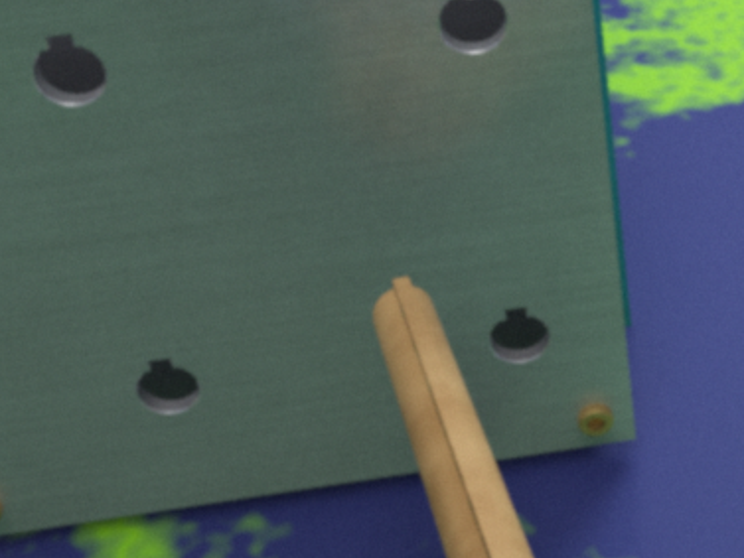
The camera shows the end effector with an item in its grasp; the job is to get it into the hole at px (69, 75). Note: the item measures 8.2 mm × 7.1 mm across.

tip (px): (402, 312)
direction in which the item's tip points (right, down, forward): [-0.32, -0.31, 0.90]
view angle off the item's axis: 32 degrees
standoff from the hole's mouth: 17.8 mm
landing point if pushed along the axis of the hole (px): (404, 220)
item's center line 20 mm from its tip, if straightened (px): (400, 439)
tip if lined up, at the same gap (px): (32, 161)
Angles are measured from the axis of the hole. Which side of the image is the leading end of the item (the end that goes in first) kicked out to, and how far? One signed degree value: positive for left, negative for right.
9°
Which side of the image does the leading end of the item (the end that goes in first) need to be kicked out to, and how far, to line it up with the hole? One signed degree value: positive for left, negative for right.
-9°
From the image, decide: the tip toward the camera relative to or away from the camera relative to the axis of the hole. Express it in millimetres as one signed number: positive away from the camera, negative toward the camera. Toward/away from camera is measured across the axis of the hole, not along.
13.2
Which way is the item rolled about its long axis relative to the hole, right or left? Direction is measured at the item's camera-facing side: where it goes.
right
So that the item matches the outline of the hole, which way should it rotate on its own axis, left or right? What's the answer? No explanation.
left
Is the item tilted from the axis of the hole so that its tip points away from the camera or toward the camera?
away
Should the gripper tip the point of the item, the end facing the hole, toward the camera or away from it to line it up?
Toward the camera
